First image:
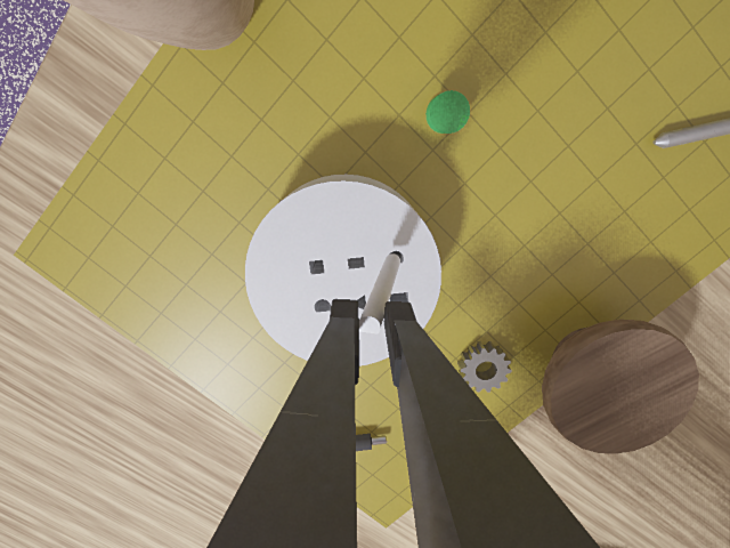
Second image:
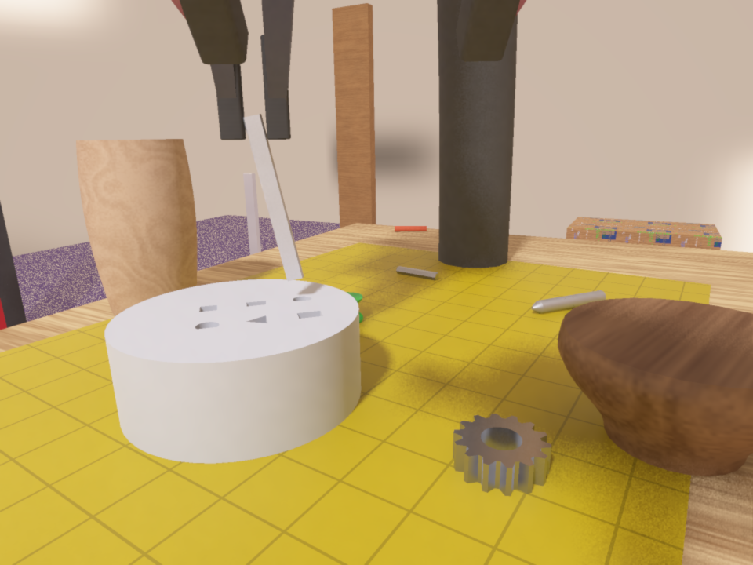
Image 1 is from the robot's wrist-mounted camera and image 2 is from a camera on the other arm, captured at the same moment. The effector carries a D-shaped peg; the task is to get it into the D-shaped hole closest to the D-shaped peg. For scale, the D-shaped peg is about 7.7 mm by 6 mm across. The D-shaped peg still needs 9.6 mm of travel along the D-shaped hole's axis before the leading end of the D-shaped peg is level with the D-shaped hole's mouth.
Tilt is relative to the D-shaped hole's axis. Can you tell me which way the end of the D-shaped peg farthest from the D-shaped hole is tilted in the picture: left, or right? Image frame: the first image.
Left
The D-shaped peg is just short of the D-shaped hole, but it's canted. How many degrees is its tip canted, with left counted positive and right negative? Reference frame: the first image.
-11°
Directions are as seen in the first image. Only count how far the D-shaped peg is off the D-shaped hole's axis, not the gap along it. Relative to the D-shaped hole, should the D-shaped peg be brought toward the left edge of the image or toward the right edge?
It should be brought toward the right edge.
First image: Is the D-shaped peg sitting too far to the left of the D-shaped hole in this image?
Yes
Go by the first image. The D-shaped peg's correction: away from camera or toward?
Away from the camera.
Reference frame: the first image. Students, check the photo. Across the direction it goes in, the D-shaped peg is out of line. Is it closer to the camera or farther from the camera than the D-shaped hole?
Closer
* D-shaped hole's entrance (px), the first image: [395, 258]
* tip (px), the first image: [392, 261]
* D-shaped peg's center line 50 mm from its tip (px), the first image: [378, 301]
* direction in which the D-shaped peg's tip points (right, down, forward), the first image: [0.19, -0.34, 0.92]
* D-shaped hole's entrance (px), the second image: [302, 298]
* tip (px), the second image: [295, 278]
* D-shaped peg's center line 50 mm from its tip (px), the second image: [265, 167]
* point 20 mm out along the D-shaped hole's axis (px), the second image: [299, 256]
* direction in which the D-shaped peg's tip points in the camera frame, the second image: [0.20, 0.92, 0.33]
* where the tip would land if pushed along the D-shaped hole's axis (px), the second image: [296, 298]
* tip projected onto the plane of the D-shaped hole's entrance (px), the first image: [391, 256]
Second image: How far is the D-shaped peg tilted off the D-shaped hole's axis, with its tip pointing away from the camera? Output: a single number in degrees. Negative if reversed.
2
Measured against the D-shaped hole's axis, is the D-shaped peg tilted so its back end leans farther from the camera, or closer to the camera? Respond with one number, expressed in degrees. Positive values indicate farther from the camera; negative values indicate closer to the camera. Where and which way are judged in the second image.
-2
